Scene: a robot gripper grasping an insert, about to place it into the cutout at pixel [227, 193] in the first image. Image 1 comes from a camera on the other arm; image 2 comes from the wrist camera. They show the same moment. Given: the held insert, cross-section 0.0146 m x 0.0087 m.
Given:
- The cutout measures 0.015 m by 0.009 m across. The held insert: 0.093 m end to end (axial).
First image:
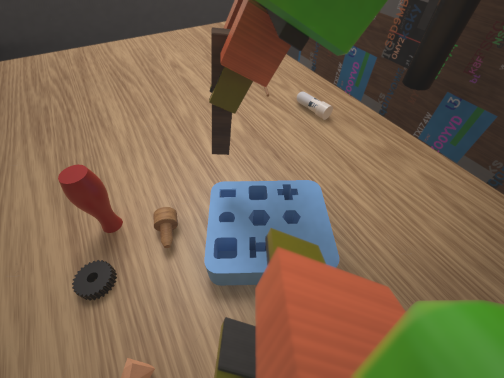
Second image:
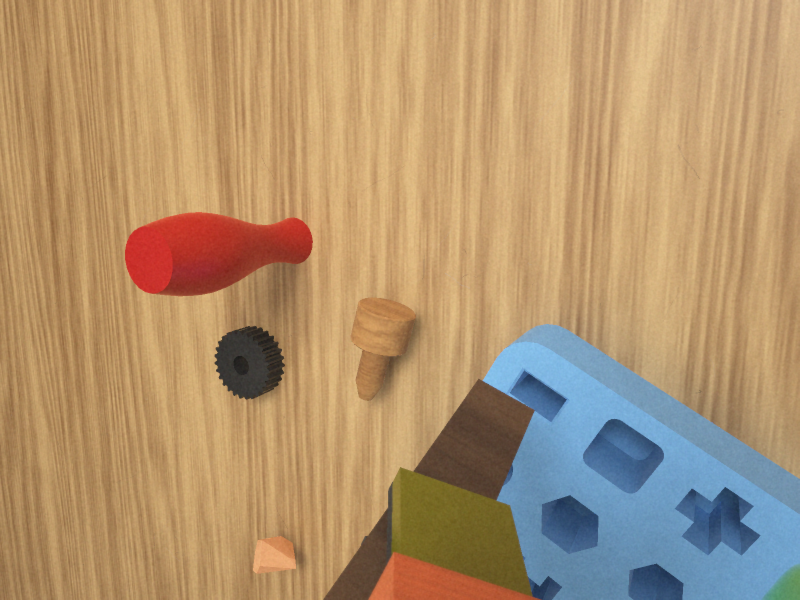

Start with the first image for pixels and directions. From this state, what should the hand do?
Swing the insert's back end 6 degrees to the left and 2 degrees further from the camera, pivoting on its tip. Roll it 4 degrees clockwise, as seen from its back end. Move the insert 3 mm to the right and 11 mm nearer to the camera. Then slide it straight in.
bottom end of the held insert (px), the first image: [220, 151]
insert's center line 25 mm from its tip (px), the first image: [221, 127]
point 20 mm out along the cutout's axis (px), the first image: [226, 179]
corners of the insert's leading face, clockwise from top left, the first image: [212, 148], [228, 148], [228, 154], [212, 154]
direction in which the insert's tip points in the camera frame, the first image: [-0.13, 0.61, 0.78]
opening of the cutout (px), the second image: [536, 397]
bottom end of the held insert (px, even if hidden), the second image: [499, 407]
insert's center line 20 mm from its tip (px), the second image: [477, 447]
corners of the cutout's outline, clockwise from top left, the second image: [523, 371], [566, 400], [550, 423], [508, 393]
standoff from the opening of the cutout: 43 mm
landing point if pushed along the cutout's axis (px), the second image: [544, 361]
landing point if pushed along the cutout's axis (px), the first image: [224, 184]
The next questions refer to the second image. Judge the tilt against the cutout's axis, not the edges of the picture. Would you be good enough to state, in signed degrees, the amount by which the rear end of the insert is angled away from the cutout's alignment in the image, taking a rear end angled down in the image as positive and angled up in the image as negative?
+5°
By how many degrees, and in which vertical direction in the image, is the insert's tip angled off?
5° up
